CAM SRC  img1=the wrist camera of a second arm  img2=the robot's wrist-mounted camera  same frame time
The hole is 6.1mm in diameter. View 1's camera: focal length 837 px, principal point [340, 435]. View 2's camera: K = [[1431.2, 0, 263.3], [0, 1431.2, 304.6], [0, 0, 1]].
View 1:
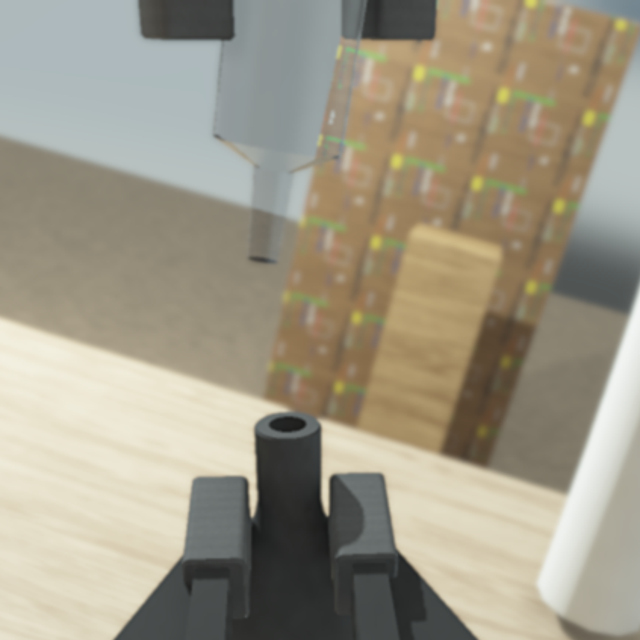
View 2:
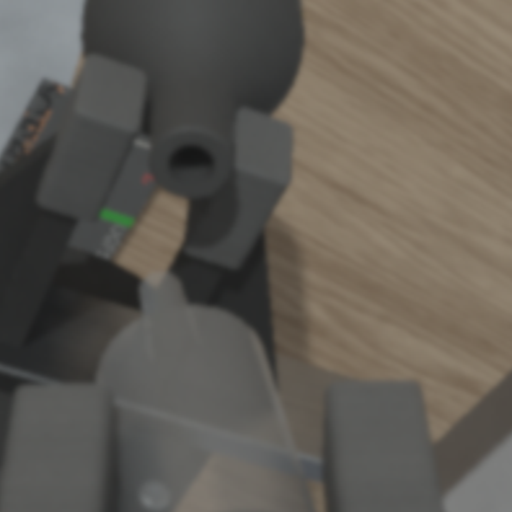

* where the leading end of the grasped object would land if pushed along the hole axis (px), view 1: [268, 428]
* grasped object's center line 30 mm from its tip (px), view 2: [204, 465]
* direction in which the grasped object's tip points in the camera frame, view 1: [-0.16, 0.91, 0.37]
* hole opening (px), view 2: [191, 165]
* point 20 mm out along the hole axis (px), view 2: [189, 253]
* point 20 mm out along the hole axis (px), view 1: [285, 302]
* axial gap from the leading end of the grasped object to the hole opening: 27 mm
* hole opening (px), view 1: [287, 424]
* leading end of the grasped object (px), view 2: [159, 287]
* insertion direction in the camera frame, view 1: [-0.01, 0.90, 0.44]
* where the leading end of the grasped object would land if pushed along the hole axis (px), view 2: [165, 165]
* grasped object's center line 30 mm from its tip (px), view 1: [292, 31]
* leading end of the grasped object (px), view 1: [262, 260]
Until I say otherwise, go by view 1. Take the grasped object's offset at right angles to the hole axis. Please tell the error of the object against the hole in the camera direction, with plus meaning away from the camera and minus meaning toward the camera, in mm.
-1 mm
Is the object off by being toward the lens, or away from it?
Toward the lens, 1 mm.
